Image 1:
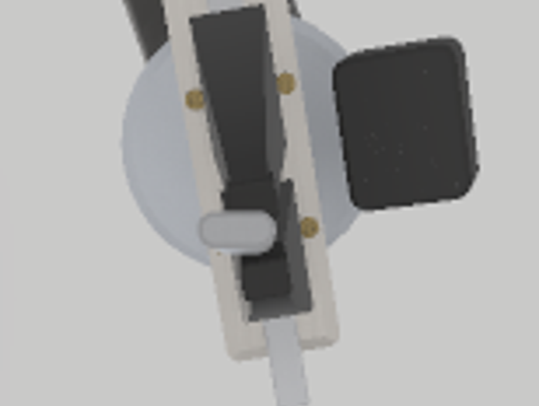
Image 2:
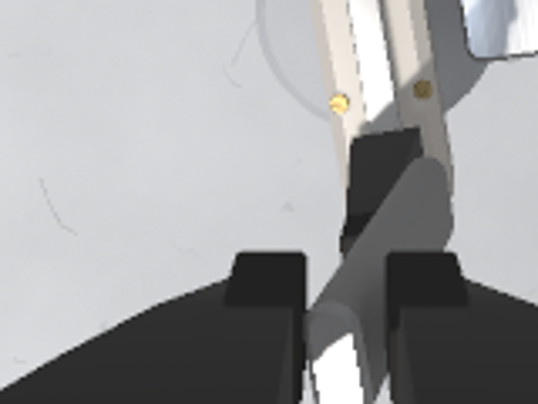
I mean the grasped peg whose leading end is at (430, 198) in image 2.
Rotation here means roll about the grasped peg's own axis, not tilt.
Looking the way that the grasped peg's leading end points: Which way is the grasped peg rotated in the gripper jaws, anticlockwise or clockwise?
Anticlockwise
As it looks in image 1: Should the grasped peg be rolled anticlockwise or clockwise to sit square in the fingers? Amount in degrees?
Anticlockwise, 10°
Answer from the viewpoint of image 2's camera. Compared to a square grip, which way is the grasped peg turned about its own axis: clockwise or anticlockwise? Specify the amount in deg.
Anticlockwise, 10°
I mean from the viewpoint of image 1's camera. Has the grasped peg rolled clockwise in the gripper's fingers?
Yes
